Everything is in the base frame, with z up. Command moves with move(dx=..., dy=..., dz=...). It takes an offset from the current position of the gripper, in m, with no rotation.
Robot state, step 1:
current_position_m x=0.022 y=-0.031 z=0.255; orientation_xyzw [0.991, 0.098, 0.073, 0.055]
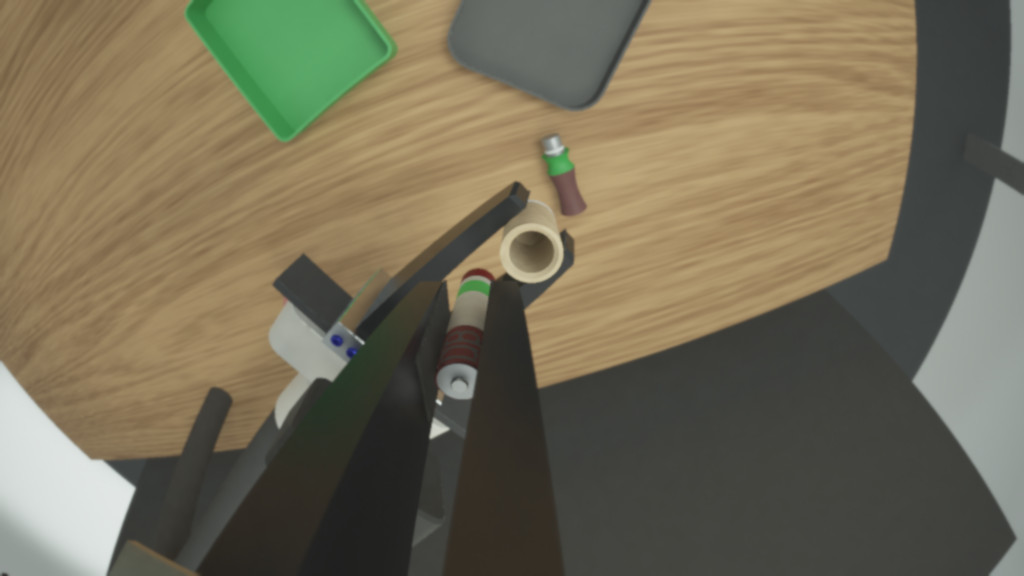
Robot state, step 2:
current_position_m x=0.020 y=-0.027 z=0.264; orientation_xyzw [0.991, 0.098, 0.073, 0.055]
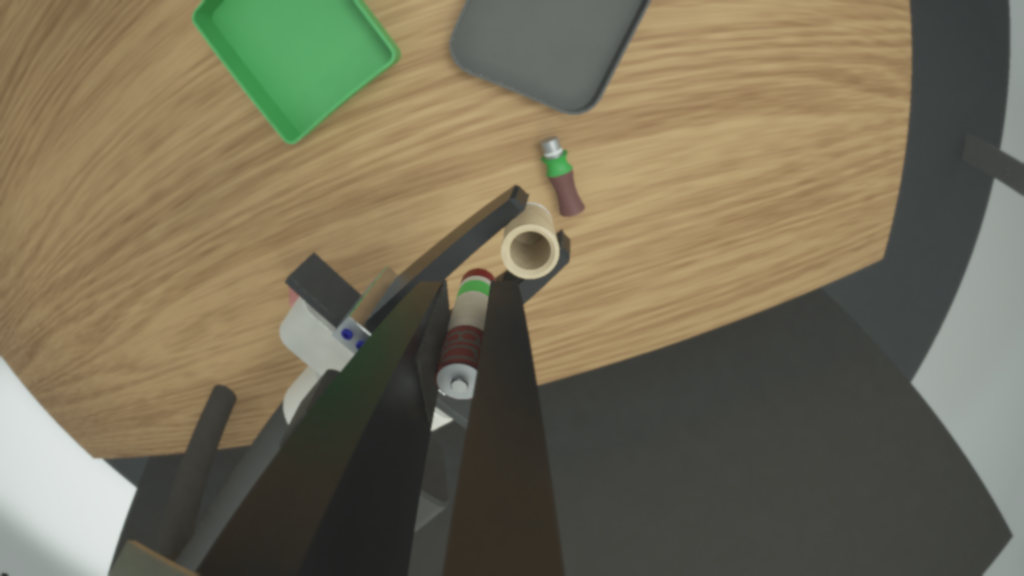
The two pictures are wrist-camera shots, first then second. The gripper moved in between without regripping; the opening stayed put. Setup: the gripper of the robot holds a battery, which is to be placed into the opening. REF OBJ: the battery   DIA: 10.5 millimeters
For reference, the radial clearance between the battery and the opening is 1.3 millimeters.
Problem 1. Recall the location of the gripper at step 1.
x=0.022 y=-0.031 z=0.255
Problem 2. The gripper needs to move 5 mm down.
move(dx=0.000, dy=0.000, dz=-0.005)
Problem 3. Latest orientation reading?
[0.991, 0.098, 0.073, 0.055]
